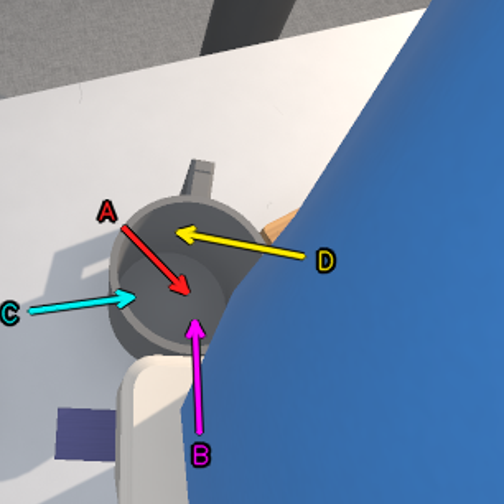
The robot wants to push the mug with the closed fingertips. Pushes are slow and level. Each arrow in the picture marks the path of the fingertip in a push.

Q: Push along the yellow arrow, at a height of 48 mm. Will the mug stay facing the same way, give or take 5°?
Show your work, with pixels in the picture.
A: The push goes from [302, 256] to [179, 232].
In the picture, it goes mostly left.
The center of mass is at [178, 282]. Projected to the push's height, it's at [183, 274].
The push's line passes above the center of mass.
Pushing left, above the center of mass, turns it counterclockwise.
Answer: No
